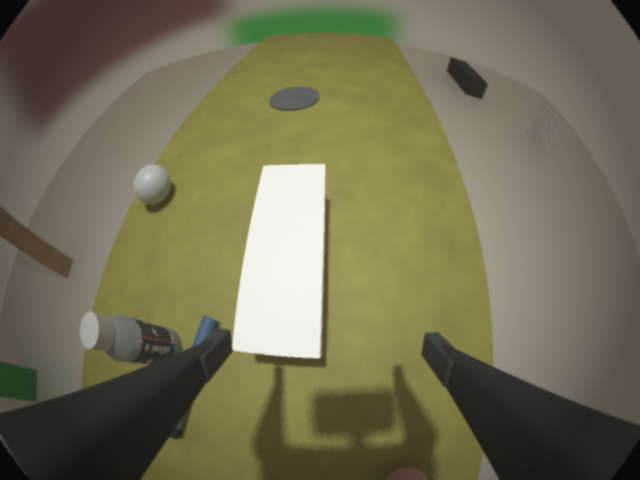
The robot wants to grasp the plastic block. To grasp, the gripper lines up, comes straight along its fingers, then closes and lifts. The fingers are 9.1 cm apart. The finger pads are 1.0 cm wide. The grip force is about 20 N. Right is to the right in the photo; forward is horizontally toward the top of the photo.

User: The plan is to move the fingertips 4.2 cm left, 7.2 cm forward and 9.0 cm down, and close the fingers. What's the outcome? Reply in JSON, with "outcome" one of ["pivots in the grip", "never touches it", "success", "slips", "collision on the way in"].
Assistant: {"outcome": "success"}

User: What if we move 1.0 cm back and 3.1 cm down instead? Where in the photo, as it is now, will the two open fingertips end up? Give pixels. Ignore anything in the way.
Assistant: (250, 360) and (403, 362)

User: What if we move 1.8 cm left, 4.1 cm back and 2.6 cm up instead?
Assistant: (167, 422) and (403, 450)

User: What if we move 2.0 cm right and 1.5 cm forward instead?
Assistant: (272, 314) and (453, 311)

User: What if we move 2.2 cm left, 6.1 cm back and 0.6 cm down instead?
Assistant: (197, 441) and (376, 461)

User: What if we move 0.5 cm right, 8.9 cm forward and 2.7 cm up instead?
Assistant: (249, 160) and (419, 162)

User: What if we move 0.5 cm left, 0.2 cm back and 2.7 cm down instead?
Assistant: (242, 346) and (397, 350)

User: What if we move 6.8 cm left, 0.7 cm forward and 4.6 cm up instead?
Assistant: (76, 288) and (247, 324)

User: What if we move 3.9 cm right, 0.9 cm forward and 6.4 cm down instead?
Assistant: (317, 336) and (435, 331)
